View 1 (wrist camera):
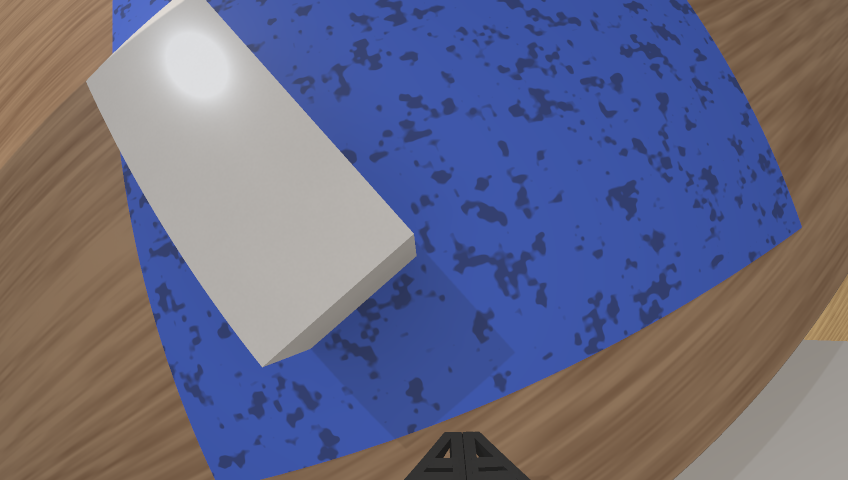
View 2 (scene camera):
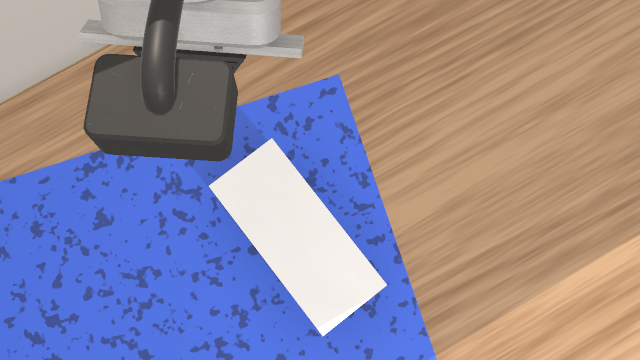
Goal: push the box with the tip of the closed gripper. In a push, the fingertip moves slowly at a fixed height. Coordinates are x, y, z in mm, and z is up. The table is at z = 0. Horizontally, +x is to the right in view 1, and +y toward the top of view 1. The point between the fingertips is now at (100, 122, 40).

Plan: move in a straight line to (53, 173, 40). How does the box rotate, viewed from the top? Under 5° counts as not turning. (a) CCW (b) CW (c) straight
c
